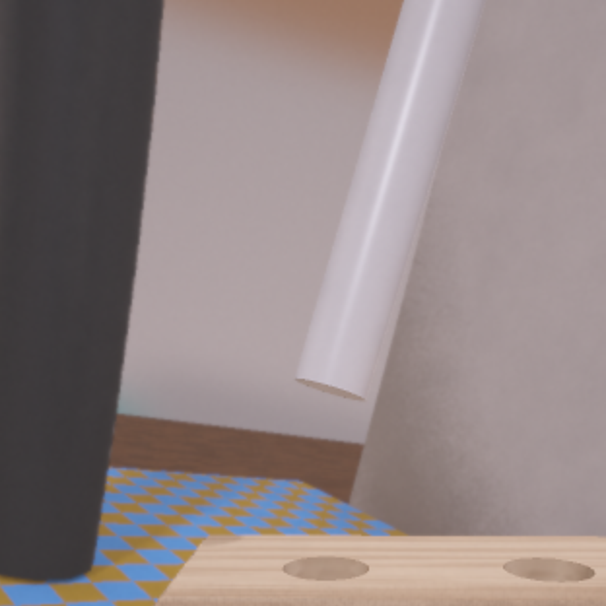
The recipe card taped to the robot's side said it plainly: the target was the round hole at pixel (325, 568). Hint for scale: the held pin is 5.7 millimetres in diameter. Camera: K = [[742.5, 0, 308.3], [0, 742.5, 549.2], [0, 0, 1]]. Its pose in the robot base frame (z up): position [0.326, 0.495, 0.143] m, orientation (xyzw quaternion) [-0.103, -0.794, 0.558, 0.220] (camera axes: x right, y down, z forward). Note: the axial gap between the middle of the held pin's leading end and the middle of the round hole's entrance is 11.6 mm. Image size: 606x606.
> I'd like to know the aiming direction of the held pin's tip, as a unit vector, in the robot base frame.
[0.12, 0.13, -0.98]
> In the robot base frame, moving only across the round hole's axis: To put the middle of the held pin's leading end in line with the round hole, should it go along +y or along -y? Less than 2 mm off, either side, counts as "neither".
+y
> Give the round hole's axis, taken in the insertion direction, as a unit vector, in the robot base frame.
[-0.20, 0.14, -0.97]
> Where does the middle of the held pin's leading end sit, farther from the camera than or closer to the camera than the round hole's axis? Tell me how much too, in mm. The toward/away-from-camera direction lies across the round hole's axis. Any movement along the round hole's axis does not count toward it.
Farther, 8.5 mm
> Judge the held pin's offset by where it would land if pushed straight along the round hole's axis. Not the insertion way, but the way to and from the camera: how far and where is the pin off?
8.5 mm too far from the camera
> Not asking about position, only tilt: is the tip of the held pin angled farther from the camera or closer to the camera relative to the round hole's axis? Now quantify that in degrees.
Closer, 9°
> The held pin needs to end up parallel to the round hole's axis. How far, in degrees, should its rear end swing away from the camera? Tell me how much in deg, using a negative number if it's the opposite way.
-9
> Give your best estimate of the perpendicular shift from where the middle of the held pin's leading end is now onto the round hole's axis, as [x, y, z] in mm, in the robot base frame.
[4.1, 7.4, 0.2]
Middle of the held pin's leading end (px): (330, 389)
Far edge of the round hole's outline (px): (325, 556)
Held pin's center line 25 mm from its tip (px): (429, 52)
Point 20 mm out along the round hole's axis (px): (325, 258)
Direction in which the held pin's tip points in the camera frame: [-0.28, 0.95, 0.11]
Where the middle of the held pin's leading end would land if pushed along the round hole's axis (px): (330, 538)
